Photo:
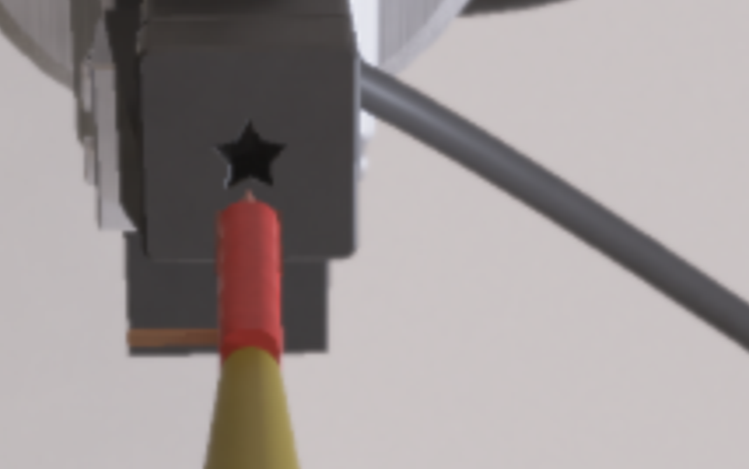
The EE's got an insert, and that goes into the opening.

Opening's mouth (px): [249, 157]
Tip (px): [248, 219]
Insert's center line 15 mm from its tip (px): [249, 332]
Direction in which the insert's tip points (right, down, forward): [0.00, -0.57, 0.82]
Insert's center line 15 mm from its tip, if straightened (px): [250, 311]
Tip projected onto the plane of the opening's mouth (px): [246, 126]

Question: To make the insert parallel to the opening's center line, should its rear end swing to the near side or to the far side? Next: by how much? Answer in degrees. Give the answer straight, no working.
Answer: Near side, 5°

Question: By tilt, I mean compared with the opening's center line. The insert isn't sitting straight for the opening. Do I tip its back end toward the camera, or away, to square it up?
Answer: Toward

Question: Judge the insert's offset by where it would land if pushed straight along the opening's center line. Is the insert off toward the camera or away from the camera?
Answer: toward the camera

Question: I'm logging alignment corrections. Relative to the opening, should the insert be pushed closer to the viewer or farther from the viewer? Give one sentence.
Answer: It should be pushed farther from the viewer.

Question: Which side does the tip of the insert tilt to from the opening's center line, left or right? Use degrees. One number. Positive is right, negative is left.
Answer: 0

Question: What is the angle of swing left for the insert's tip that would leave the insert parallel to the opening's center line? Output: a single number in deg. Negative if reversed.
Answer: 0

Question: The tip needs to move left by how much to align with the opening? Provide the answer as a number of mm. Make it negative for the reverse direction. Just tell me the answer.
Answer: -0.2
